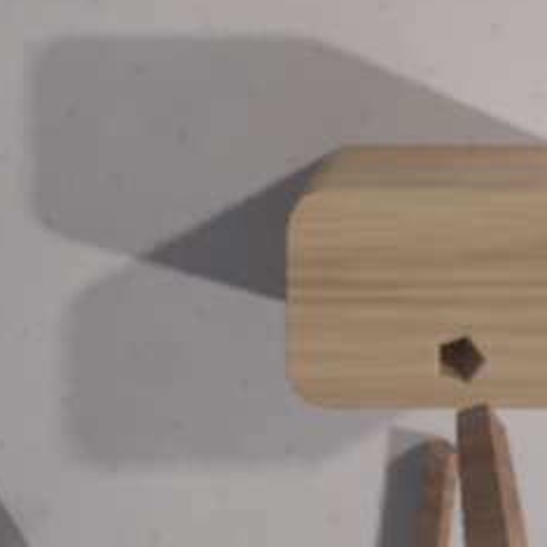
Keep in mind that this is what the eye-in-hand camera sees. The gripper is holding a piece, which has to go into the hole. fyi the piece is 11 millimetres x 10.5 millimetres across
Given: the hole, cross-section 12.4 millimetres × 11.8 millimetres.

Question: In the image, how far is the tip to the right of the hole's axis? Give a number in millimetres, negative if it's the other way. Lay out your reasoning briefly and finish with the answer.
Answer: Tip at (478, 426), hole at (458, 360)
Gap along the axis ≈ 40.6 mm
Pushed straight in, it lands at (469, 338)
Its miss has a component of 12.9 px to the right
Scale that way ≈ 3.8 px/mm
Offset = 12.9 / 3.8 = 3.4 mm
So: 3.4
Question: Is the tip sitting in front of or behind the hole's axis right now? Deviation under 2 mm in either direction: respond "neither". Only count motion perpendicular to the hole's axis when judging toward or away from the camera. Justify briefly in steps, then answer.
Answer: Tip at (478, 426), hole at (458, 360)
Gap along the axis ≈ 40.6 mm
Pushed straight in, it lands at (469, 338)
Its miss has a component of 21.0 px toward the viewer
Scale that way ≈ 3.8 px/mm
Offset = 21.0 / 3.8 = 5.5 mm
So: in front
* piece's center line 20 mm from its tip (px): (486, 487)
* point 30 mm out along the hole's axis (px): (462, 425)
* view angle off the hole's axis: 26°
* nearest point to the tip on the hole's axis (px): (464, 453)
